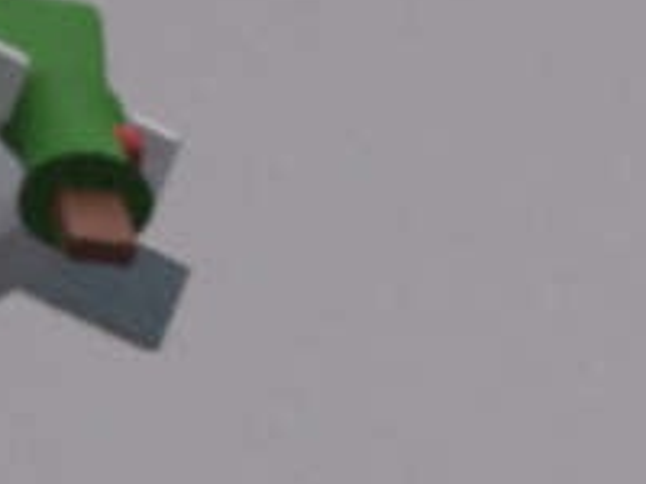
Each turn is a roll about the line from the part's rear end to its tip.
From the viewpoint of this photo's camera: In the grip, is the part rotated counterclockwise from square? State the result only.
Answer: yes

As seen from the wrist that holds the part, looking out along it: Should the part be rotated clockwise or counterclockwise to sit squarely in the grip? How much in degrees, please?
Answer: counterclockwise, 21°

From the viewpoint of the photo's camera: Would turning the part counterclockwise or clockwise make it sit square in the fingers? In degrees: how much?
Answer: clockwise, 21°

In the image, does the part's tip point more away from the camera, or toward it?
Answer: toward
